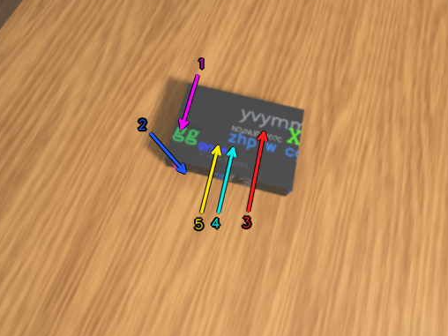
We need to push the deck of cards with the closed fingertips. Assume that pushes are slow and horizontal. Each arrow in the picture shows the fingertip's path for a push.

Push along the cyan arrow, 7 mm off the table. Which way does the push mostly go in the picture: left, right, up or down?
up

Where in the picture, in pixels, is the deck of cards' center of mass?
[235, 137]

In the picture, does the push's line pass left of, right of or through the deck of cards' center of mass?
Through it

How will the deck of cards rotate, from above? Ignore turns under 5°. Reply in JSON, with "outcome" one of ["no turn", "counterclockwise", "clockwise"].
{"outcome": "no turn"}
